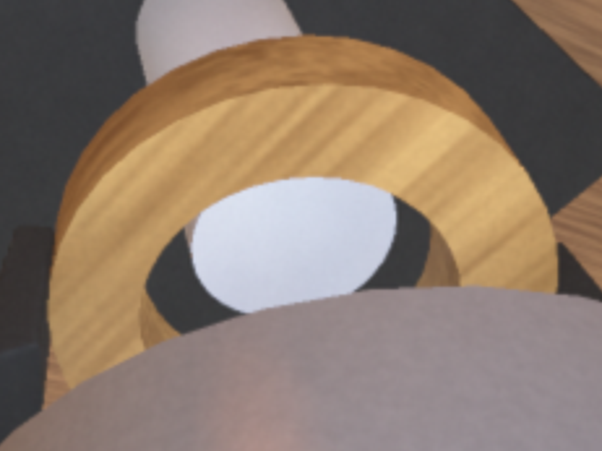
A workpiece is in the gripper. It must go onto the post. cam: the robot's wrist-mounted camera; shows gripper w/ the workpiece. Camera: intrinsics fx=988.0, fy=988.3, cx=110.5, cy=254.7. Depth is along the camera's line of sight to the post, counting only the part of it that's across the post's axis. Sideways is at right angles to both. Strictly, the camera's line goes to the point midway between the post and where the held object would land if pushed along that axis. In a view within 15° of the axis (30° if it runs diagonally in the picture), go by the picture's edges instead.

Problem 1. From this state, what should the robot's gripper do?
Swing the workpiece's back end 4.1° right and 6.5° away from the camera, pivoting on its leading end. Shift the workpiece 3 mm away from the camera. Then slide it straight on.
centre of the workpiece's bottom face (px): [283, 252]
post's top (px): [293, 239]
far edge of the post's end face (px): [320, 308]
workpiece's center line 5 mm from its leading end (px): [289, 277]
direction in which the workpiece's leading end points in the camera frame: [0.02, -0.55, 0.83]
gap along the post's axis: 5 mm
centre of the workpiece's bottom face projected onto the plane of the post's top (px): [273, 226]
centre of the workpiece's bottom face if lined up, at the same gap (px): [304, 265]
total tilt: 7.7°
